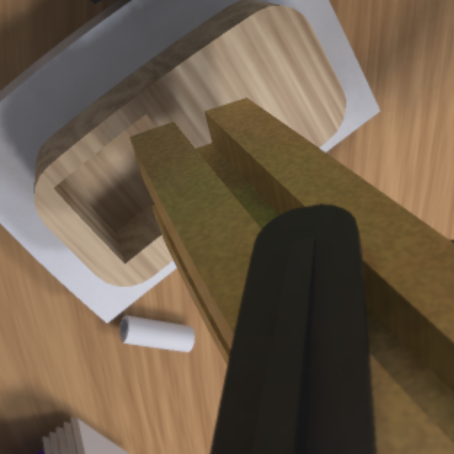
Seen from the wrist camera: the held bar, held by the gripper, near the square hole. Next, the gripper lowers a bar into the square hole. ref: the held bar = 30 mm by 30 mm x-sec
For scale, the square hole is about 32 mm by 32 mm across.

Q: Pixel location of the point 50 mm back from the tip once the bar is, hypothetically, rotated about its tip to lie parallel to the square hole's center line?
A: [288, 278]

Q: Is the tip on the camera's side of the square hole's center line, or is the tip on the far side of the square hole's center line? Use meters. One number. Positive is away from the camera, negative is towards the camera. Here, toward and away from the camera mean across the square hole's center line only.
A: -0.0031

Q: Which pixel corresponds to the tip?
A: [203, 171]

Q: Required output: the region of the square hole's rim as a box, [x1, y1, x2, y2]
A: [53, 113, 209, 264]

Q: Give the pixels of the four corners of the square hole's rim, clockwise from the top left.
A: [53, 188], [146, 113], [209, 197], [124, 264]

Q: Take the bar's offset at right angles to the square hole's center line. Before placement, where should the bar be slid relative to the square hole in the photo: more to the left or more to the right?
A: It should be slid more to the left.

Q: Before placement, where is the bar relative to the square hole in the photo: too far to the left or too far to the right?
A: It's too far to the right.

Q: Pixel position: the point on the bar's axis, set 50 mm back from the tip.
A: [288, 278]

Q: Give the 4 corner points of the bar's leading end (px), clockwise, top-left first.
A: [129, 136], [246, 97], [268, 201], [164, 242]

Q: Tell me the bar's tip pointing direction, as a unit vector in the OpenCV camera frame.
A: [-0.49, -0.39, 0.78]

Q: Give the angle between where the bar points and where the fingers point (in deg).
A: 30.2°

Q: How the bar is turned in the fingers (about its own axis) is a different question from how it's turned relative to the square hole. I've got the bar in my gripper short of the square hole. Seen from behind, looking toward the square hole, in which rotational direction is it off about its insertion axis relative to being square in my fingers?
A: Clockwise

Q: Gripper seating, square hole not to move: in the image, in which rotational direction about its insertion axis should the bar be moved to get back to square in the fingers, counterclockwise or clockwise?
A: Counterclockwise

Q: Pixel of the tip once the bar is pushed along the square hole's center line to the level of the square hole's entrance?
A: [187, 150]

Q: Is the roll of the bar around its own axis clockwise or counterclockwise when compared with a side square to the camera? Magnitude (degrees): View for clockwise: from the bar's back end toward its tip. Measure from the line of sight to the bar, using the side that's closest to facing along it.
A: clockwise, 20.1°

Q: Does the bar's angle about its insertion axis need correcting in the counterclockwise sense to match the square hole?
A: Yes.

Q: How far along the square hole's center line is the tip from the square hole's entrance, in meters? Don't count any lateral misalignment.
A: 0.0161 m
